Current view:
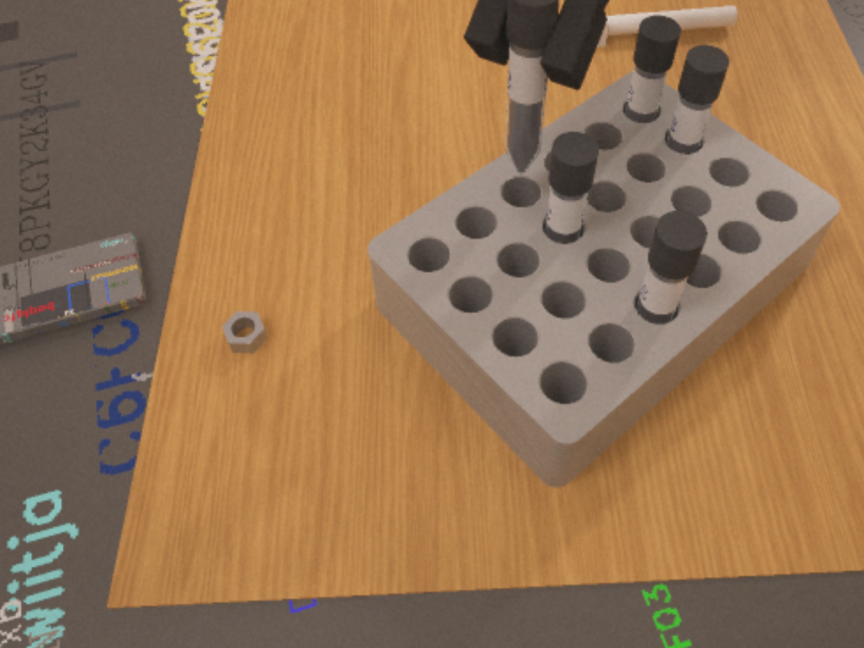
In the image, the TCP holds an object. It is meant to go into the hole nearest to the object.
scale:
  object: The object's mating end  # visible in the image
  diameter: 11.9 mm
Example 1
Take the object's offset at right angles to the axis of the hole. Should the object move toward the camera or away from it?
away

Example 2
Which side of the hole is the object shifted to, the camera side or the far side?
The camera side, 3 mm.

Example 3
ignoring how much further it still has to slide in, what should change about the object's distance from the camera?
make it farther

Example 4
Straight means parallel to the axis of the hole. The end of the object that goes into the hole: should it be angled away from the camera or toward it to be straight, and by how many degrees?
Away from the camera, 4°

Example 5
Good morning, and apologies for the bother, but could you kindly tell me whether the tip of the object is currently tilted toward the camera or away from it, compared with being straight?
Toward

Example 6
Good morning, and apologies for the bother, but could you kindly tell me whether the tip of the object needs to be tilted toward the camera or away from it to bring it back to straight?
Away
